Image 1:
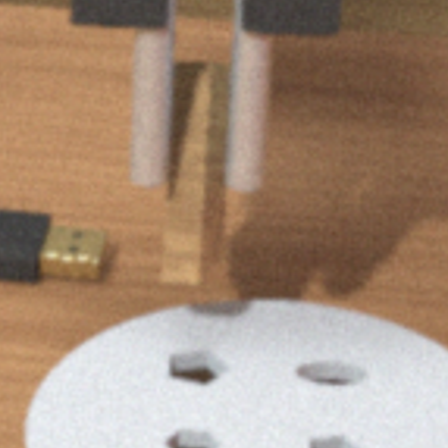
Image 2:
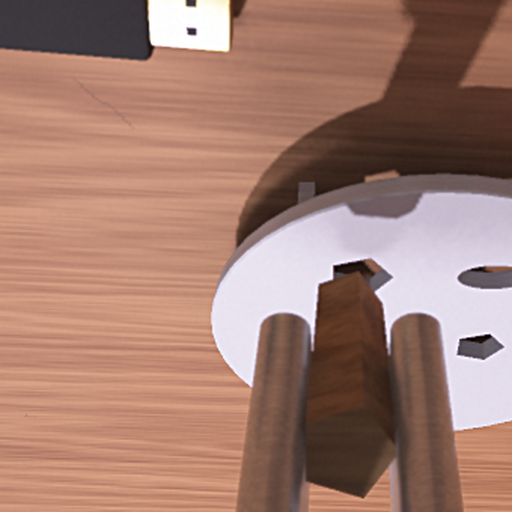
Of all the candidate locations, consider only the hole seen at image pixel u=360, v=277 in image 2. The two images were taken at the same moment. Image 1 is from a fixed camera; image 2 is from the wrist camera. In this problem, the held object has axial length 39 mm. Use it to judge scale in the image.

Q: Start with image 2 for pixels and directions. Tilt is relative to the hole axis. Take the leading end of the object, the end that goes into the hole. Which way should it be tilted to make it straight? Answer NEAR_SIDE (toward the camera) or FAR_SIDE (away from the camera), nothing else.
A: NEAR_SIDE
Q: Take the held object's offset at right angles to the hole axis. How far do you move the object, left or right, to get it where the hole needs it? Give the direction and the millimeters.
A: 2.2 mm right
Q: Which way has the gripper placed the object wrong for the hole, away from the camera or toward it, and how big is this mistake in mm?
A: Toward the camera, 9.6 mm.
